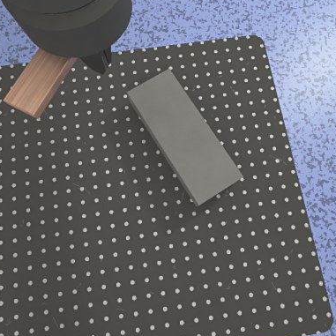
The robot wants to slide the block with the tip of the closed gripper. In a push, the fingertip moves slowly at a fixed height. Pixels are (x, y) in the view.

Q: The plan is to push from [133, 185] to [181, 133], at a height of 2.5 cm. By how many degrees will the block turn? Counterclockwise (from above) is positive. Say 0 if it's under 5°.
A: 0
